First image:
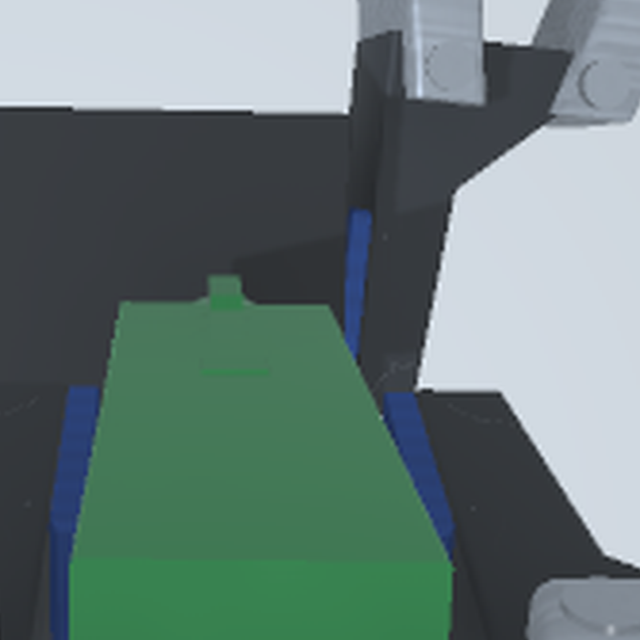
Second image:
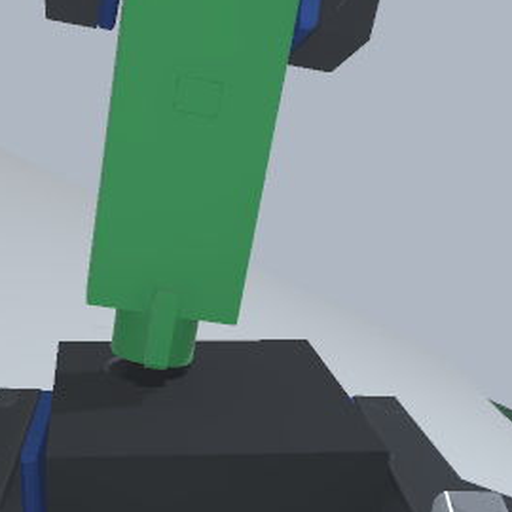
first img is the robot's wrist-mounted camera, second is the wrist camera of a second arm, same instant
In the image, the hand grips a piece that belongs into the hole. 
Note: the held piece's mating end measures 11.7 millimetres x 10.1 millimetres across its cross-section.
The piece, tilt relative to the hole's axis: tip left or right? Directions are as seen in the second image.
left

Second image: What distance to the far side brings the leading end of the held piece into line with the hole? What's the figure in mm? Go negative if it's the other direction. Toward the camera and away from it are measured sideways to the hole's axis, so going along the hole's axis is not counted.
5.2

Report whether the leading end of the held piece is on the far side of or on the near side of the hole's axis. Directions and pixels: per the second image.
near side

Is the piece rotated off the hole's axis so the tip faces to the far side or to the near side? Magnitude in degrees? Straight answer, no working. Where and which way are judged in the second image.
near side, 7°

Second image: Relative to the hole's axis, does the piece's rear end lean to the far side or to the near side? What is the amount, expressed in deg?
far side, 7°

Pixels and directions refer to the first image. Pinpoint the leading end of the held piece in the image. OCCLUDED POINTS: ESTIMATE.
[222, 348]

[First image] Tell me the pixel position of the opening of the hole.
[216, 401]

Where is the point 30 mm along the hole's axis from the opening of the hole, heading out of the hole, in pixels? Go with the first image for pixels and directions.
[286, 463]

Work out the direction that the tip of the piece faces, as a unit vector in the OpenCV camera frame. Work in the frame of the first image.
[-0.03, -0.28, 0.96]

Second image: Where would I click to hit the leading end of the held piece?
[151, 356]

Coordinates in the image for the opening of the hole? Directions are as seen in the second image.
[147, 366]

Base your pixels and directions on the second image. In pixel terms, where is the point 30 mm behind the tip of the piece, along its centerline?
[191, 98]

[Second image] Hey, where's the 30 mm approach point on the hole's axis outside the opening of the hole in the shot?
[150, 122]

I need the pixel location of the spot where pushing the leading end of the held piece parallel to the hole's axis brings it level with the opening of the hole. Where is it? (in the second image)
[150, 380]

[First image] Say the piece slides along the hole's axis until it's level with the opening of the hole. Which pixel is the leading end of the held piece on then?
[215, 344]
